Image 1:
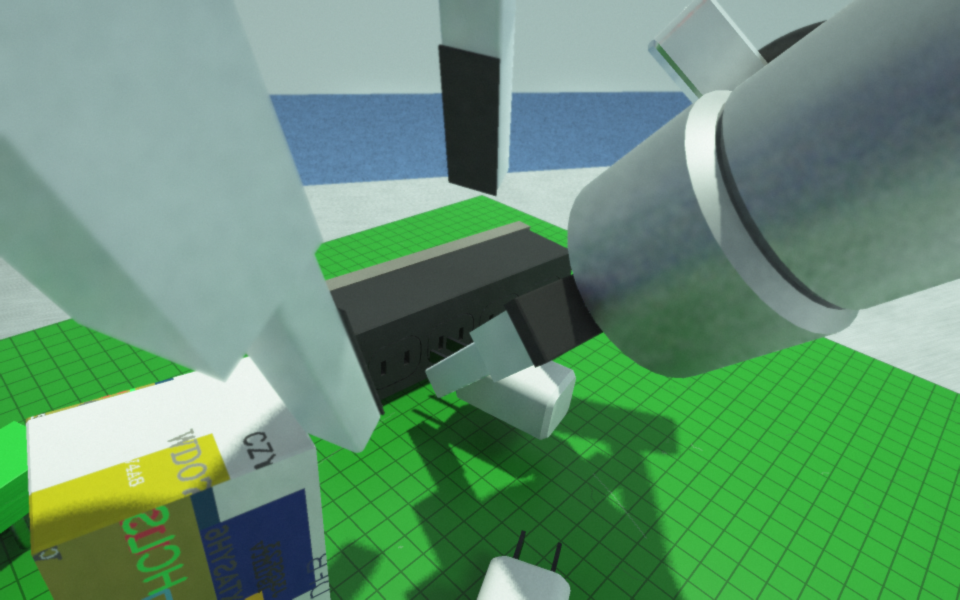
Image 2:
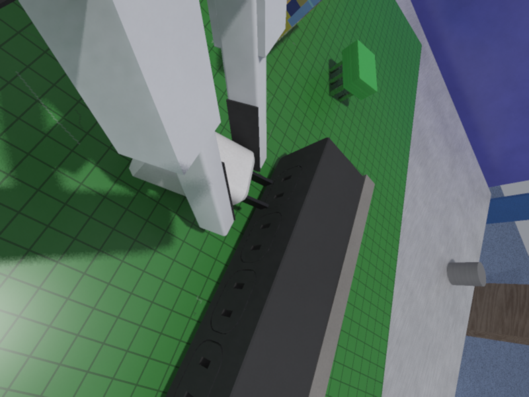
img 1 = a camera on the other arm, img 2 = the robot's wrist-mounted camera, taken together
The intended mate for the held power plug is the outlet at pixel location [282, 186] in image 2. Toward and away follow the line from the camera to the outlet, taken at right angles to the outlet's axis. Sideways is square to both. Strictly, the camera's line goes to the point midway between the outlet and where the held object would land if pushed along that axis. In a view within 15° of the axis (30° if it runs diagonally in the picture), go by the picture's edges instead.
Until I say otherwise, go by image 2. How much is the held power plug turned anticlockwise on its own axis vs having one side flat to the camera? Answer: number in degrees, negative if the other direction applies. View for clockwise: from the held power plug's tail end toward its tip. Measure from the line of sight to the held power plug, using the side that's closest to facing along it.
+26.4

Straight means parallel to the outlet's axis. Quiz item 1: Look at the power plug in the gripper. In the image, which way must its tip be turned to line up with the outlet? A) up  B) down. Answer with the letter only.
B

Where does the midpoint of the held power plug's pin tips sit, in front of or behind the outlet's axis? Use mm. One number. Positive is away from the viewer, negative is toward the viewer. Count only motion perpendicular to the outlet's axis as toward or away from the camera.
-15.4

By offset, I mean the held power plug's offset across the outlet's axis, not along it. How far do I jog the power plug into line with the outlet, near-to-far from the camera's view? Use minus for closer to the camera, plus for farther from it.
+15.4 mm

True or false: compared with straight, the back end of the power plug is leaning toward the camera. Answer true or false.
true

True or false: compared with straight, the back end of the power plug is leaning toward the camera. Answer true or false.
true

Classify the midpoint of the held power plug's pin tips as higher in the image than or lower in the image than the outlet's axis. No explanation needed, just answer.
lower

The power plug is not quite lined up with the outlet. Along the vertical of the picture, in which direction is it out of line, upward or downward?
Downward
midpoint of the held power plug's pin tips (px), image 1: (438, 348)
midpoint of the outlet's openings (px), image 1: (395, 362)
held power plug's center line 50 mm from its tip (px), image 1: (536, 395)
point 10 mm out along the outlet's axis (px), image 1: (408, 373)
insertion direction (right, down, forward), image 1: [-0.67, -0.42, 0.61]
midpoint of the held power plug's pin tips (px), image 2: (267, 195)
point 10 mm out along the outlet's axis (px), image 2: (270, 175)
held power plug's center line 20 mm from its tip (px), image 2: (233, 180)
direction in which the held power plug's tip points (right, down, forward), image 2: [0.78, 0.35, 0.51]
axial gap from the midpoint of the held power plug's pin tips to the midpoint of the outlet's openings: 10.6 mm
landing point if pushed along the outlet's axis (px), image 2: (281, 207)
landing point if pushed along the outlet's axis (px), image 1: (424, 337)

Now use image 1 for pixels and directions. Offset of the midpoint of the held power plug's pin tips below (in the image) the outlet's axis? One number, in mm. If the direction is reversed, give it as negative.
-17.1

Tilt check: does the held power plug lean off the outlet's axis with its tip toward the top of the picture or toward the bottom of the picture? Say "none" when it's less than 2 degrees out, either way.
down

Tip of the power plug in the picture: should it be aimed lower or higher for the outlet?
higher
